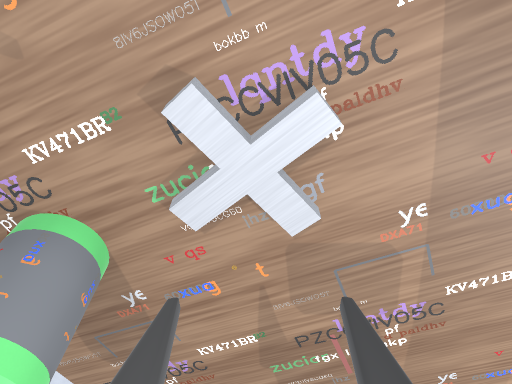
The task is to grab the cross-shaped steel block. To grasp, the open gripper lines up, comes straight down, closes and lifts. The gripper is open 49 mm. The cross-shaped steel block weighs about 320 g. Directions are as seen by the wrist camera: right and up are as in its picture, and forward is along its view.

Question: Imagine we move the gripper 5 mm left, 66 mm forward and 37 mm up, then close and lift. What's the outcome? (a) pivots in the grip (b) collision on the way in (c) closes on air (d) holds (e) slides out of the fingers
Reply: c

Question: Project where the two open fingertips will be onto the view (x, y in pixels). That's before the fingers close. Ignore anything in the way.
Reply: (198, 185) and (296, 185)

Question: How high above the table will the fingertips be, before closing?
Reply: 21 mm

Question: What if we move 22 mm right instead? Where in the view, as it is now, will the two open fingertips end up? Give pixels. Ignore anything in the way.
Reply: (252, 303) and (414, 302)

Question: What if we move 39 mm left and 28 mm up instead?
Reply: (51, 211) and (212, 210)

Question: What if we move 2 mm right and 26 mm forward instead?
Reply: (199, 281) and (328, 280)

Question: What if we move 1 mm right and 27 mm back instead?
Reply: (158, 341) and (374, 340)
